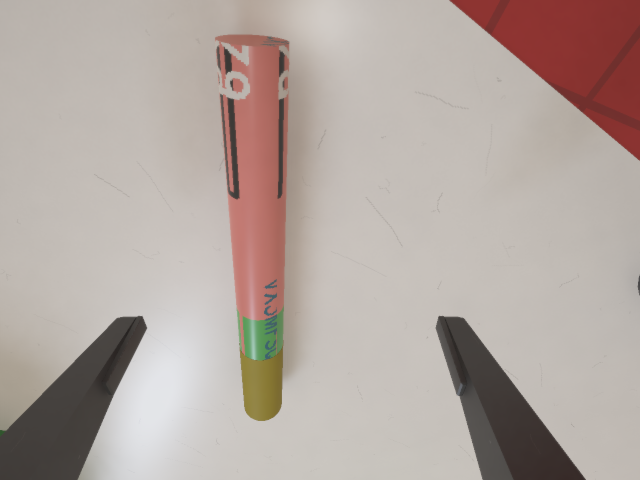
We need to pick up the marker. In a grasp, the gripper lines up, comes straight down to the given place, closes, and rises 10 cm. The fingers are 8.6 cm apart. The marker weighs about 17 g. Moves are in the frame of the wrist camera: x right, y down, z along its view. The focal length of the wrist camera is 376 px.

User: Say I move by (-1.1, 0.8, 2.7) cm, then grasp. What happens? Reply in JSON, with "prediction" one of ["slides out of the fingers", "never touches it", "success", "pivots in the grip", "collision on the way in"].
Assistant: {"prediction": "success"}

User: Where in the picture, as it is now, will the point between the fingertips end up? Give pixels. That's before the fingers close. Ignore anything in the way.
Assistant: (267, 326)

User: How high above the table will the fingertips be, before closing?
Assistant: 0.6 cm

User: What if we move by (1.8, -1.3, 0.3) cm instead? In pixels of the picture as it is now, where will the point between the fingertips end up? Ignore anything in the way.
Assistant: (350, 277)

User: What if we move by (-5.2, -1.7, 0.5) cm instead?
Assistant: (124, 261)

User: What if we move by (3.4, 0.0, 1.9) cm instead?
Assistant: (392, 309)
